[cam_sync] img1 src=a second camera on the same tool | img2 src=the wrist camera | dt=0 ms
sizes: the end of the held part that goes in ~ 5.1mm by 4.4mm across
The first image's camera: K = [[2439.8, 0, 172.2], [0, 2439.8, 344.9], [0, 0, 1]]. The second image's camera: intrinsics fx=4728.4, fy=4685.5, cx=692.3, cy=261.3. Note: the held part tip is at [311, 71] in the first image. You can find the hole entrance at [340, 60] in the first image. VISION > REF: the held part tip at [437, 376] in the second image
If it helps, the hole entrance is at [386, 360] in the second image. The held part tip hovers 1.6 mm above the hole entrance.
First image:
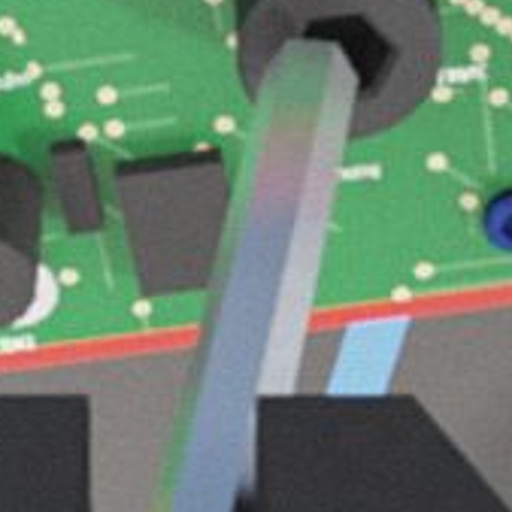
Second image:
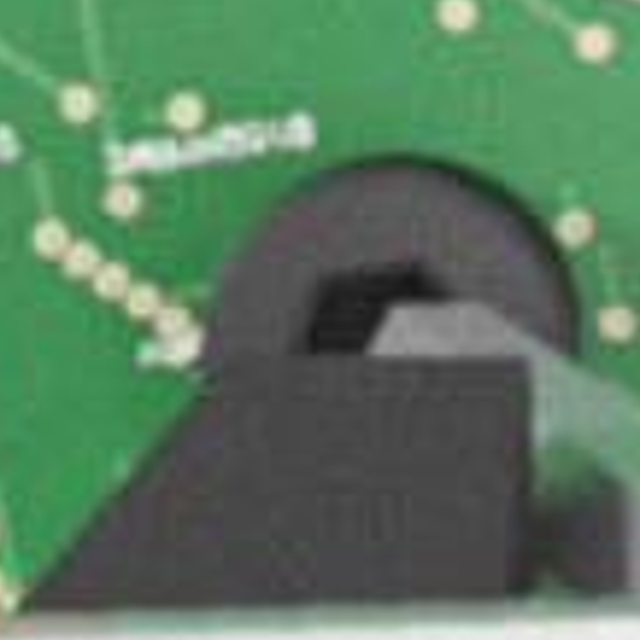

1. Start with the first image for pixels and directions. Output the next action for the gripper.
Tilt the held part's rear end 10° to the right, pivoting on its tip. Twist it 10° anticlockwise, as seen from its rear end. Shift the held part 1.6 mm to the right. Then slide it straight in.
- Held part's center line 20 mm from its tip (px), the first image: [257, 303]
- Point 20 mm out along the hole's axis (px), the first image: [361, 283]
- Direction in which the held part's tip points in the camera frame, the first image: [0.18, -0.65, 0.74]
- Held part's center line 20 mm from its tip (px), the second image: [532, 455]
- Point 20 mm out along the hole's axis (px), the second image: [336, 458]
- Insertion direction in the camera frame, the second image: [0.00, -0.11, 0.99]
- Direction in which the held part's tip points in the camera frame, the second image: [-0.18, -0.08, 0.98]
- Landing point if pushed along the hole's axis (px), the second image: [440, 369]
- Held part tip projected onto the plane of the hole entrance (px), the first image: [310, 55]

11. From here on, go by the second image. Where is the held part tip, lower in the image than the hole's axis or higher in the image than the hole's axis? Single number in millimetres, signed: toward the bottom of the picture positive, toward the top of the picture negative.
+0.3
